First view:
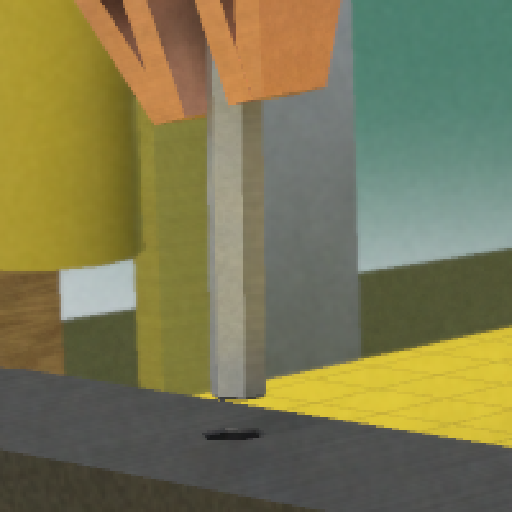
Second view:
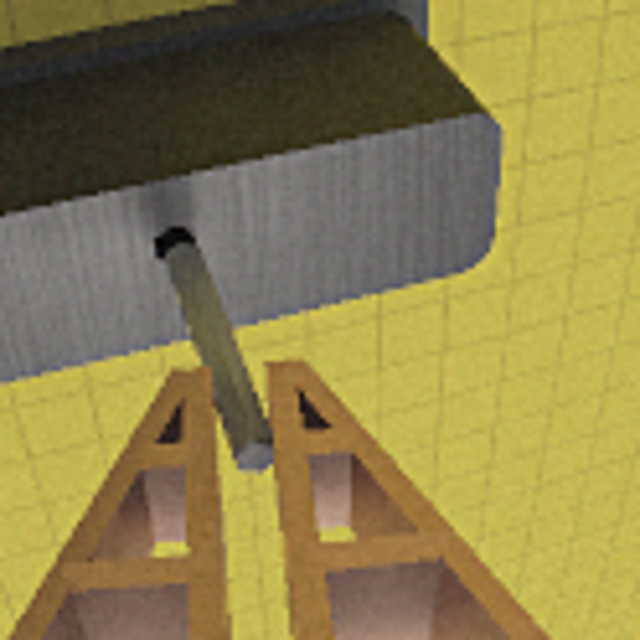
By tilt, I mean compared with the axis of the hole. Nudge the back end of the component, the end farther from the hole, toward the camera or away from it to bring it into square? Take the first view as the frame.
Toward the camera
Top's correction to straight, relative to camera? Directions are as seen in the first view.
3.5° toward the camera.
